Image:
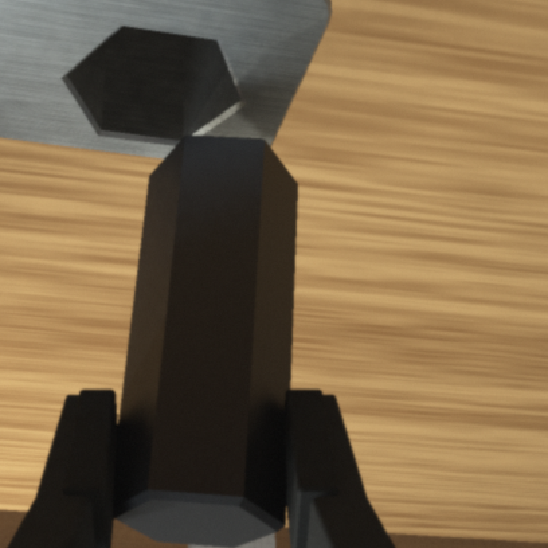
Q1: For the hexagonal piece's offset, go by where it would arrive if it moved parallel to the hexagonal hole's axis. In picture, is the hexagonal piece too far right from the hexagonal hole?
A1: Yes
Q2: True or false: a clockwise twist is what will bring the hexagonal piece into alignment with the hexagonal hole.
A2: True
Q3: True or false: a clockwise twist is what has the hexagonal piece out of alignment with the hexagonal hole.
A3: False
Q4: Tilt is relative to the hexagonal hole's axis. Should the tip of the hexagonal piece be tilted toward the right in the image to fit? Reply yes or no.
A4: no
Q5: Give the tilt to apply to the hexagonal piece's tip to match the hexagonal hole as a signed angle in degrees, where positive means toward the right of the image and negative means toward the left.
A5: -4°
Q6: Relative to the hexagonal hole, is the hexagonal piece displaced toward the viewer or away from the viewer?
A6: Away from the viewer
